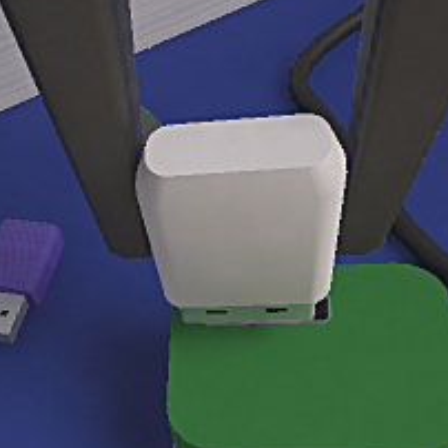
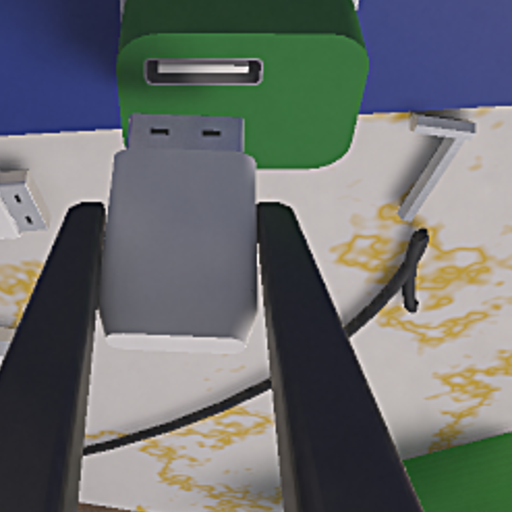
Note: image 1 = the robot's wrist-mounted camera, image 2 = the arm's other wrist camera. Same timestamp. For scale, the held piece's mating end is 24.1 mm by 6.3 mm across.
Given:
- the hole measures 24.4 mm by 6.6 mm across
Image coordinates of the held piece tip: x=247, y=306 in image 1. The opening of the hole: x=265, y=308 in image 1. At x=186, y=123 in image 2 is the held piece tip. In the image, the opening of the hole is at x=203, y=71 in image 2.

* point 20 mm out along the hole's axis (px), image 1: x=267, y=242
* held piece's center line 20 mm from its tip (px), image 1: x=243, y=251
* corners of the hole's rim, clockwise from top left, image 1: x=204, y=296, x=327, y=293, x=329, y=320, x=203, y=323
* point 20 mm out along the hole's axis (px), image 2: x=203, y=140
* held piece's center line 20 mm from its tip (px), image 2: x=182, y=207
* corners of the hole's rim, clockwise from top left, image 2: x=145, y=59, x=261, y=60, x=259, y=83, x=147, y=83
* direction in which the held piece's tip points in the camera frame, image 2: [0.05, -0.80, 0.59]
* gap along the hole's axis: 9.3 mm
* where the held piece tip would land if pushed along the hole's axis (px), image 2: x=187, y=93
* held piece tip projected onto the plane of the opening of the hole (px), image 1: x=247, y=334

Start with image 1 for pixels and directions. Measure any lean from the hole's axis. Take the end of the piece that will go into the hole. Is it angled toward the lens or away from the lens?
Away from the lens

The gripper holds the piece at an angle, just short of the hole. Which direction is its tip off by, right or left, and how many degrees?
Right, 2 degrees

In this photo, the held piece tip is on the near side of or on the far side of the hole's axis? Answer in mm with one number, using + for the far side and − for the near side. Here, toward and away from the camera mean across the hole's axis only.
-6.3

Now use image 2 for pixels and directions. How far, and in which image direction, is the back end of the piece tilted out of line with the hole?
2° to the left

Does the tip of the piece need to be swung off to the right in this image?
No.

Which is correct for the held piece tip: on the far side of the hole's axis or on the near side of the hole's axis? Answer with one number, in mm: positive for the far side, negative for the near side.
+6.3

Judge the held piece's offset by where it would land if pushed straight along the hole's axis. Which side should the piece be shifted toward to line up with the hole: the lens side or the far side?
the lens side
